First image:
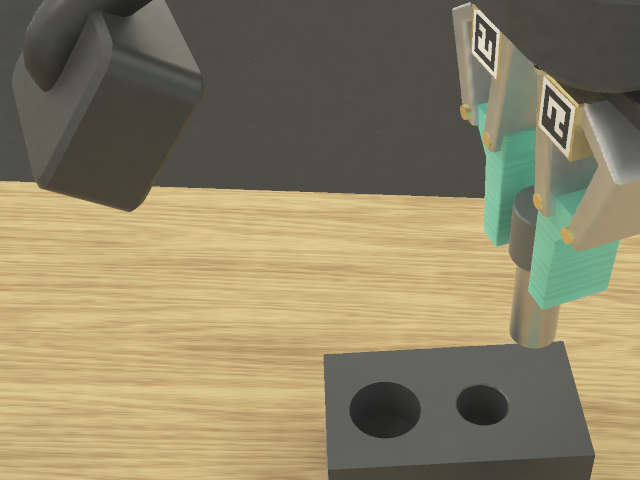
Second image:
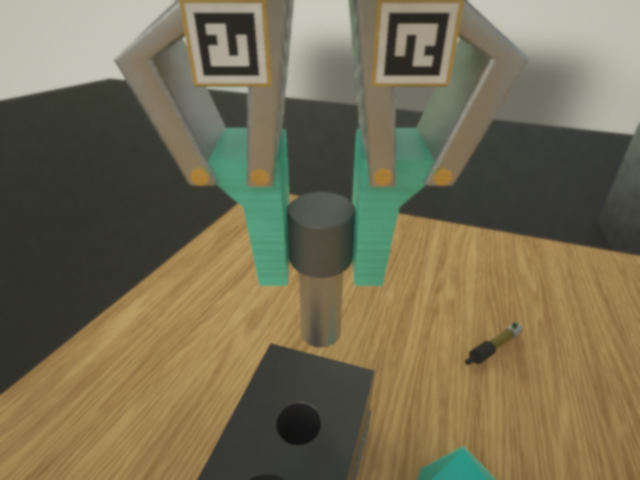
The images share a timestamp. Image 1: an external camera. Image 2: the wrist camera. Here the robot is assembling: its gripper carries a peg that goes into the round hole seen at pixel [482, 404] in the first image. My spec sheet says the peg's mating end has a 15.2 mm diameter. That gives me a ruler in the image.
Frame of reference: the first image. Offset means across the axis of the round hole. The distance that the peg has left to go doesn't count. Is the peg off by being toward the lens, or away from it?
Toward the lens, 1.9 mm.

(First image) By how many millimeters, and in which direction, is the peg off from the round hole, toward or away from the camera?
1.9 mm toward the camera

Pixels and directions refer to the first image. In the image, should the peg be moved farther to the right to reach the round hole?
No

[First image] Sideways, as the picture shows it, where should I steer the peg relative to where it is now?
Further left

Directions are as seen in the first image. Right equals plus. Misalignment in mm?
14.3 mm
